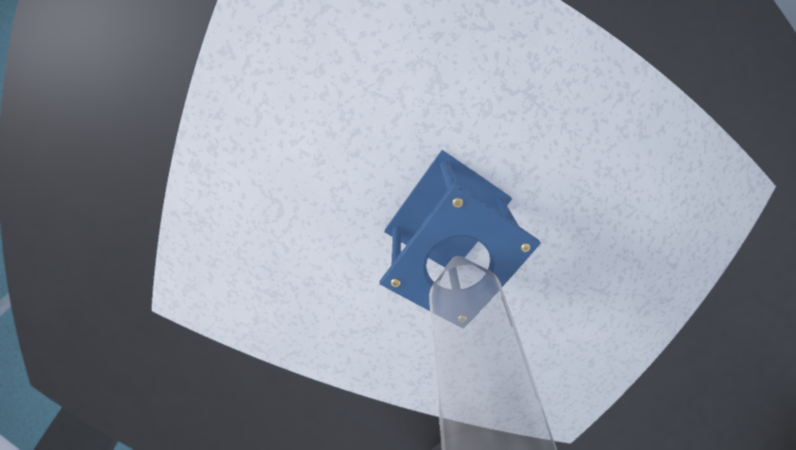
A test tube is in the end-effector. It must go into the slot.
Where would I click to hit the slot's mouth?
(459, 267)
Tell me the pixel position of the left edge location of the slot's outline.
(427, 274)
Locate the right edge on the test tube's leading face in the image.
(465, 260)
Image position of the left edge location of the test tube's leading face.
(450, 264)
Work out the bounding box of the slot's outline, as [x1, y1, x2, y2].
[426, 238, 491, 293]
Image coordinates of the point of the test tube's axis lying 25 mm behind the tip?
(465, 296)
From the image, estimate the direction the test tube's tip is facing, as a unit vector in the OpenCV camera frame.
[0.01, -0.43, 0.90]
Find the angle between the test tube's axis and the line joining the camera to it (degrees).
32
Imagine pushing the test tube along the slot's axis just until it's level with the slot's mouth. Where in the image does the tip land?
(456, 257)
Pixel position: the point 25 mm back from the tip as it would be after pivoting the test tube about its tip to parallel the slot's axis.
(465, 296)
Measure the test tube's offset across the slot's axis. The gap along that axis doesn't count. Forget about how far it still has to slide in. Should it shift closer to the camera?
No
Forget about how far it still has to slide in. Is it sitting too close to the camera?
Yes
